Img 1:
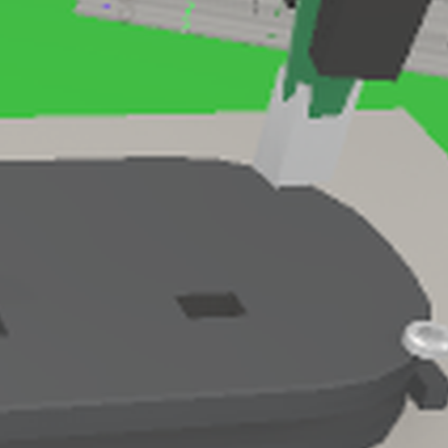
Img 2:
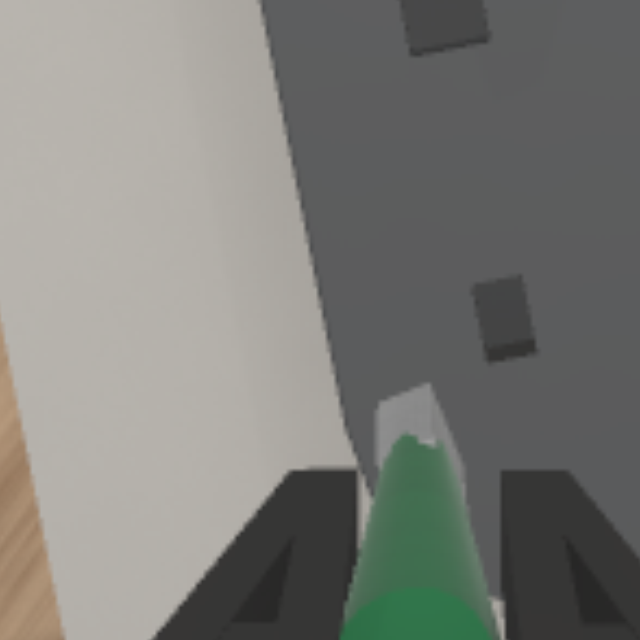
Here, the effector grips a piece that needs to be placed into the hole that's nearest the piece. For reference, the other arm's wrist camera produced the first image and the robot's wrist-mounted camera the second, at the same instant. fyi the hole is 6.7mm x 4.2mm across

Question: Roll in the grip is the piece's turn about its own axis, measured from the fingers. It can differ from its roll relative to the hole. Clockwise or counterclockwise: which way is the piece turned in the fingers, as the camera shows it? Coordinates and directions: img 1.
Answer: counterclockwise

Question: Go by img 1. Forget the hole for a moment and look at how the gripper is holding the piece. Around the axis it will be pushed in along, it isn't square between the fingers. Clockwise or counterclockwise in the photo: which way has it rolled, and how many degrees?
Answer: counterclockwise, 22 degrees

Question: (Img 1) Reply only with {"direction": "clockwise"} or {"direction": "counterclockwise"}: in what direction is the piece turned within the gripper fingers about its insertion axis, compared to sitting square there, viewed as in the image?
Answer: {"direction": "counterclockwise"}

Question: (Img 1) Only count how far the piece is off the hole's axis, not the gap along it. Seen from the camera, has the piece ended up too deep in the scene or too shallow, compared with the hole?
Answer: Too shallow

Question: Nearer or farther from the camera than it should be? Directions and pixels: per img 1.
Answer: nearer

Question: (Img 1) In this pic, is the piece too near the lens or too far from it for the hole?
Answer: Too near

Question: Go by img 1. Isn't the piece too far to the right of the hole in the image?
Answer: Yes

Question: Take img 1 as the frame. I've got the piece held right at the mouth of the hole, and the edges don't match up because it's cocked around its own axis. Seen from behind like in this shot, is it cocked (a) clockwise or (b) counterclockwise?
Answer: b
